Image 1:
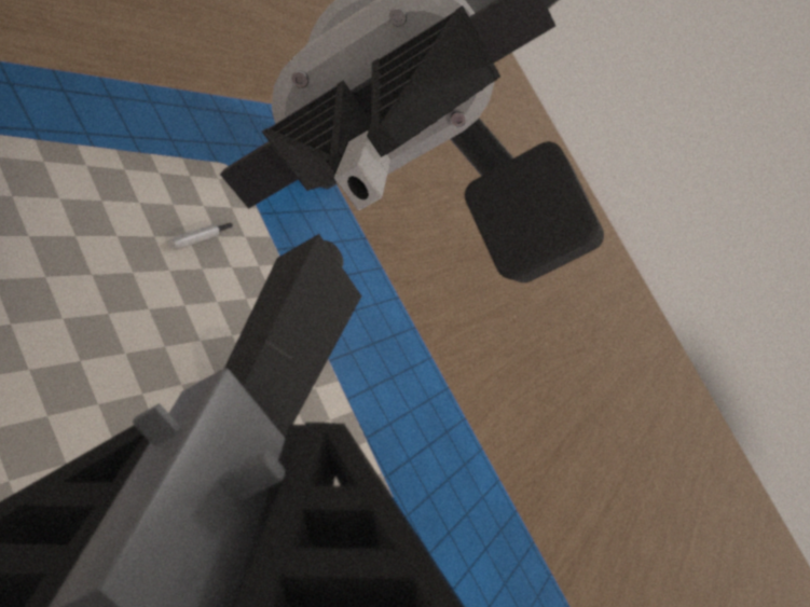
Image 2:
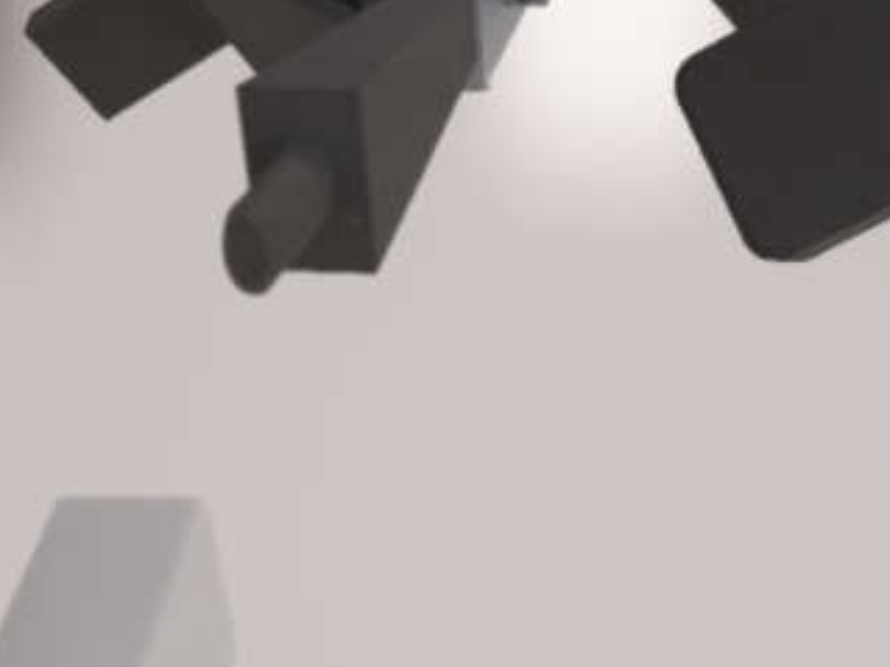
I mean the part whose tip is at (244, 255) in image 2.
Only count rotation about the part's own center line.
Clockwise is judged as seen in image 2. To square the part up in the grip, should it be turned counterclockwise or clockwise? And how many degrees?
30° counterclockwise

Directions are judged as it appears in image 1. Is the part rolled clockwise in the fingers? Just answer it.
no
